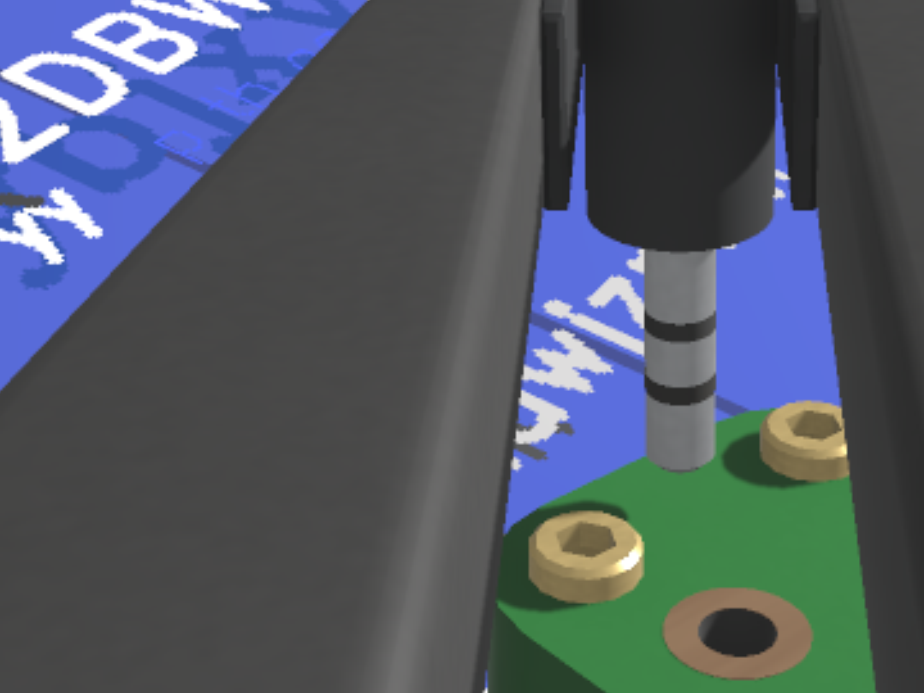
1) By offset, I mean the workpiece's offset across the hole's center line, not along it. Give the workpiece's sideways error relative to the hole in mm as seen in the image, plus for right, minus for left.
-3 mm
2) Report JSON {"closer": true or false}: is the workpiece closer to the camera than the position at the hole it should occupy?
{"closer": false}
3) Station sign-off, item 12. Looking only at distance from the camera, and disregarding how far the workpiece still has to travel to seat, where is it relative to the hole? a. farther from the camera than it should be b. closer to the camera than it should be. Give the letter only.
a
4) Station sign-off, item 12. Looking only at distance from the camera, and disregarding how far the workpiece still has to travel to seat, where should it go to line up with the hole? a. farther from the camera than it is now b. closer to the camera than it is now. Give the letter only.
b
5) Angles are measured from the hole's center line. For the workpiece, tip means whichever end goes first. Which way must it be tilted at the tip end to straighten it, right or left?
left
